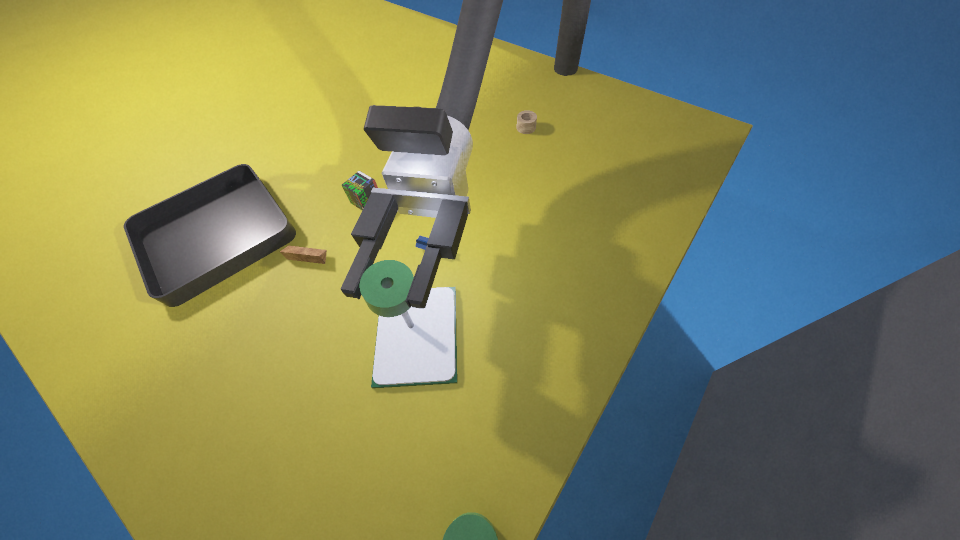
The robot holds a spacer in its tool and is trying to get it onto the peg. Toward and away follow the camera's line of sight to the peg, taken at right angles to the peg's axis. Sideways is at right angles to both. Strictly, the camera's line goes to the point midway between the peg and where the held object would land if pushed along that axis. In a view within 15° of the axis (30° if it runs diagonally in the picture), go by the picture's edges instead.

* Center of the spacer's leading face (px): [391, 293]
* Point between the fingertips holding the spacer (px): [381, 300]
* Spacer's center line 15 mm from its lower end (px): [388, 285]
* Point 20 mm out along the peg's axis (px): [399, 304]
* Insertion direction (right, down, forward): [0.03, 0.51, 0.86]
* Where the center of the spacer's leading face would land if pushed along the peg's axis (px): [403, 316]
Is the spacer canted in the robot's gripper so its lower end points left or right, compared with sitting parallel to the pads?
Left
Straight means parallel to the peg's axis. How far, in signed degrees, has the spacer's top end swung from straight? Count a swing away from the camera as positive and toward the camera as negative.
-4.6°
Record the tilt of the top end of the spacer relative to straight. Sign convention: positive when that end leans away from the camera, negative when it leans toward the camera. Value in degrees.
-4.6°
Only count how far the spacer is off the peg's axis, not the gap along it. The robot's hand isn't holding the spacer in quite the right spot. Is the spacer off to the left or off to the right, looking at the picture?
It's off to the left.
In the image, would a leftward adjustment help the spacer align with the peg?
No
